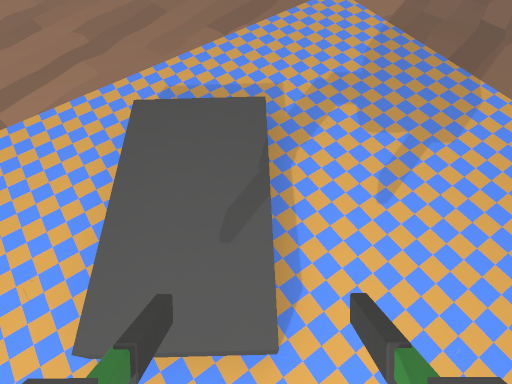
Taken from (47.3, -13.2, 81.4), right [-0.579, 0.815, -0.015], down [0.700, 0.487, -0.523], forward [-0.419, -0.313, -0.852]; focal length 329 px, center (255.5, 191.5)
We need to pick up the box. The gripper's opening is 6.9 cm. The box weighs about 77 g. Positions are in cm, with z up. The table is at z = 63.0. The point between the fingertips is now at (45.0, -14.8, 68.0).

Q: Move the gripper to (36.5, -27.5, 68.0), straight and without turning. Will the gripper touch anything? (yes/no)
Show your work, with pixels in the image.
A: Path of the gripper's tip: (261, 308) to (172, 69)
Height above the table: 5.0 cm to 5.0 cm
Nothing is in the way.
Answer: no

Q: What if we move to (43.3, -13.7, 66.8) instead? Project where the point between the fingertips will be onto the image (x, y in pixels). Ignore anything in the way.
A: (303, 297)

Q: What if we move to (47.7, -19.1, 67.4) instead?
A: (137, 305)

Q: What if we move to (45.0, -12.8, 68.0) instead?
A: (305, 340)
